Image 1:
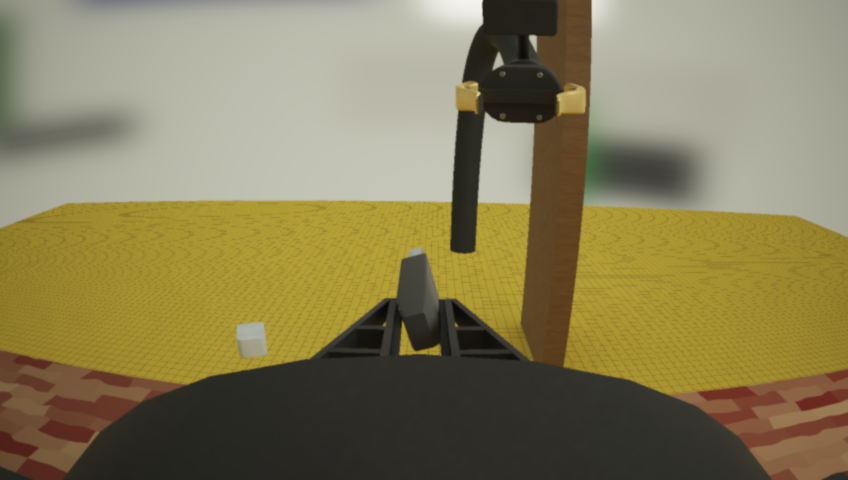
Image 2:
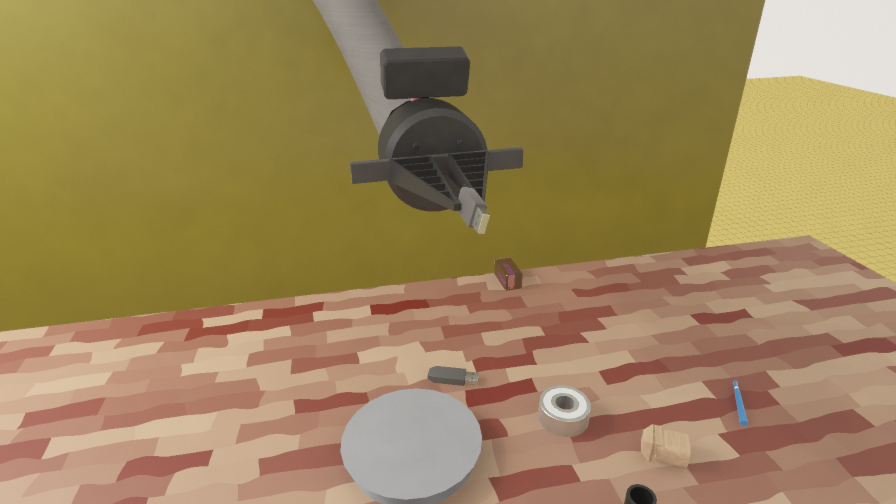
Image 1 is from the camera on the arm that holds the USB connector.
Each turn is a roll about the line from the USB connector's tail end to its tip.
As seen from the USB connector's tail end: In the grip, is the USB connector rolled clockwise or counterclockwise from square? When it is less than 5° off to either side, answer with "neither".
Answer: counterclockwise
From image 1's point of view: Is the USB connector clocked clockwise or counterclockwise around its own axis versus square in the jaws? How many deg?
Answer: counterclockwise, 16.0°
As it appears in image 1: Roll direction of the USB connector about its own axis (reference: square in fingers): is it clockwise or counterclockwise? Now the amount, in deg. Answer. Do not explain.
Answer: counterclockwise, 16.0°
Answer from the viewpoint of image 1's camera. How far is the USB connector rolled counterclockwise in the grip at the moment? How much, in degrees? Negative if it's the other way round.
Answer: 16.0
